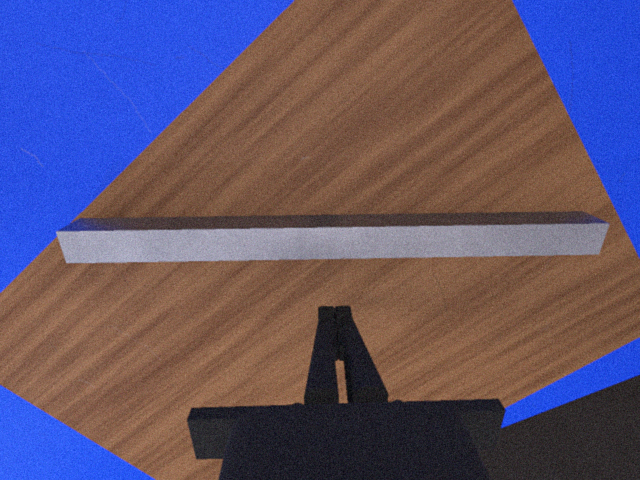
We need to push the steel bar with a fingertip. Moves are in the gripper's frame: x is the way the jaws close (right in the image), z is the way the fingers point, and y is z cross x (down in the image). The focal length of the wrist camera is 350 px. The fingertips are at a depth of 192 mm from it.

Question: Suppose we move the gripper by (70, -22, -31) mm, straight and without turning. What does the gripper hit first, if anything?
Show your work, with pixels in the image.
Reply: Path of the gripper's tip: (334, 312) to (497, 308)
Height above the table: 11 mm to 43 mm
Nothing is in the way.
Answer: Nothing

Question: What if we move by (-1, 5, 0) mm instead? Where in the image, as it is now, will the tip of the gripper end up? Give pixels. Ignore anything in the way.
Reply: (331, 319)

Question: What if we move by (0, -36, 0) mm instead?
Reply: (334, 253)
